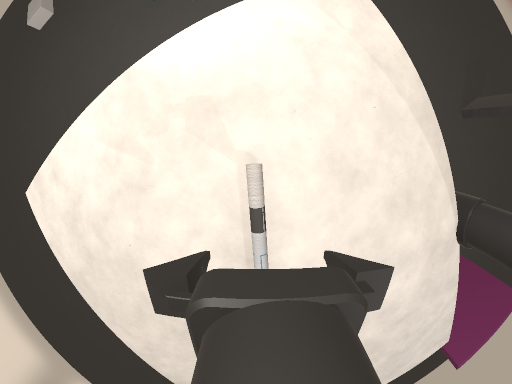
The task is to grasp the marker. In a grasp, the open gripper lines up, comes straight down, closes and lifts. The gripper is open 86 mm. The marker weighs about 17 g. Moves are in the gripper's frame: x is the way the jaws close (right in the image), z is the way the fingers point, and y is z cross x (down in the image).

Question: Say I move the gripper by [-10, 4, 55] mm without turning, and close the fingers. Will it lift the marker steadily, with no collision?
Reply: No.

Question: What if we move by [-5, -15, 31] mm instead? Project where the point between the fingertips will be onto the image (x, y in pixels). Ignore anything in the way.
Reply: [261, 223]

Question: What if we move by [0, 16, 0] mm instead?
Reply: [267, 273]

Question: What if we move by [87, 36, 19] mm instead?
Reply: [355, 274]

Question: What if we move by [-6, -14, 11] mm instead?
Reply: [260, 233]
